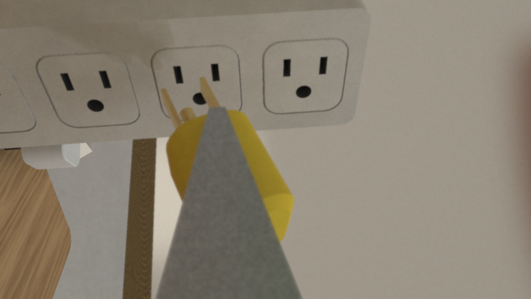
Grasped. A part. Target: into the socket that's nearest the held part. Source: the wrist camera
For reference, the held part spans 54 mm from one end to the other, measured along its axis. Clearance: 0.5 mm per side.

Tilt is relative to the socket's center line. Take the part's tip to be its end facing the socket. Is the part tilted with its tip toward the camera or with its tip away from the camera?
It's tilted 7° with its tip toward the camera.
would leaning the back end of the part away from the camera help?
no
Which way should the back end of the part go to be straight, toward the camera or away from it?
Toward the camera, by 7°.
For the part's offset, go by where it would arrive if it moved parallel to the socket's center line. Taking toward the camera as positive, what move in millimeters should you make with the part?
-3.5 mm
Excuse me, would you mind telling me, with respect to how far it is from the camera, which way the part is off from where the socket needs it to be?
Too near the camera
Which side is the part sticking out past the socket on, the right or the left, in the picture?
left
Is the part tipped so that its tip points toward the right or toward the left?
Its tip points toward the left.
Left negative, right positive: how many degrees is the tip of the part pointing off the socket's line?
-22°
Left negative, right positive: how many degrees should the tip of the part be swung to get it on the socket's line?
22°
